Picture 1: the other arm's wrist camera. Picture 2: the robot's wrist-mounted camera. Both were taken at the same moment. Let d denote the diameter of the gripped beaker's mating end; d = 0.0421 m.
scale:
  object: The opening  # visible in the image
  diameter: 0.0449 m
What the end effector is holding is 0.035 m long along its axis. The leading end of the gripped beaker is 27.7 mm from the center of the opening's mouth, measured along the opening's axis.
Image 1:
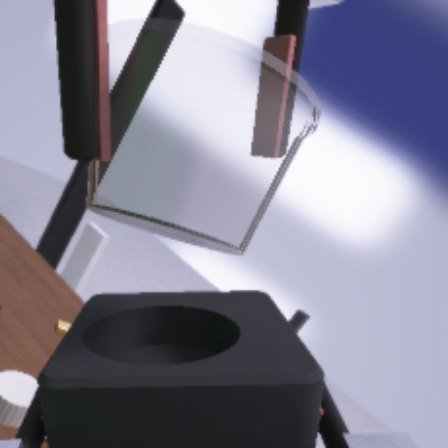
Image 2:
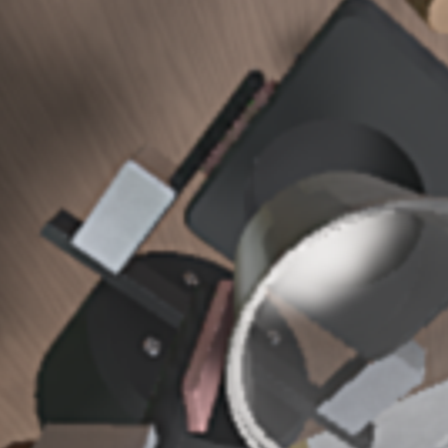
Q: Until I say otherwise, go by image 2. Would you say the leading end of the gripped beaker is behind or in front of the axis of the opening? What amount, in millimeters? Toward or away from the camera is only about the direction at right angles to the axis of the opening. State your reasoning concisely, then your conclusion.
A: Image 2: leading end at (331,266), opening at (334,209)
Image 1: leading end at (166,232), opening at (161,330)
Let g be the gap along the axis, d the offset away from image 2's camera, and s the offset to the right in image 2
s ≈ 1.5 mm
In image 2 it looks 12.0 mm out along the axis: 0.37 g + 0.93 d - 0.01 s = 12.0
In image 1 it looks 25.4 mm out along the axis: 0.93 g - 0.33 d + 0.17 s = 25.4
Solving: g = 27.7 mm, d = 1.9 mm
So: behind, 1.9 mm

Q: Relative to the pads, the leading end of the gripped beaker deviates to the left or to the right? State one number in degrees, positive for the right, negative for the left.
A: -21

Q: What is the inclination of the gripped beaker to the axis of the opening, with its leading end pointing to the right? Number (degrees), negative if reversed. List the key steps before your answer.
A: Leading end at (331,266)
30 mm back along its center line: (383,340)
If it were straight, that would be at (320,341)
The difference has a component of 62.3 px to the right
At about 5.68 px/mm, that's 62.3 / 5.68 = 11.0 mm
Its back end leans asin(11.0 / 30) = 22° that way, so its leading end points to the left
So: -22

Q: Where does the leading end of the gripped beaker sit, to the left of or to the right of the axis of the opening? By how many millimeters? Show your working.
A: Leading end at (331,266), opening at (334,209)
Gap along the axis ≈ 27.7 mm
Pushed straight in, it lands at (339,216)
Its miss has a component of 6.0 px to the right
Scale that way ≈ 4.06 px/mm
Offset = 6.0 / 4.06 = 1.5 mm
So: right, 1.5 mm

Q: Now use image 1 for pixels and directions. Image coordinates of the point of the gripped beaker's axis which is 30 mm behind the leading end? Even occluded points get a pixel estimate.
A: (199,115)

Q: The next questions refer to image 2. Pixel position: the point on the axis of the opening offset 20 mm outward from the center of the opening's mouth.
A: (328,242)

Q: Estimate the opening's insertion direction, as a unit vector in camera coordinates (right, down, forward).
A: [0.05, -0.44, 0.90]

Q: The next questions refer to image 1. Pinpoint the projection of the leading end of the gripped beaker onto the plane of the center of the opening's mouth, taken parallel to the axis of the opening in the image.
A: (169,331)
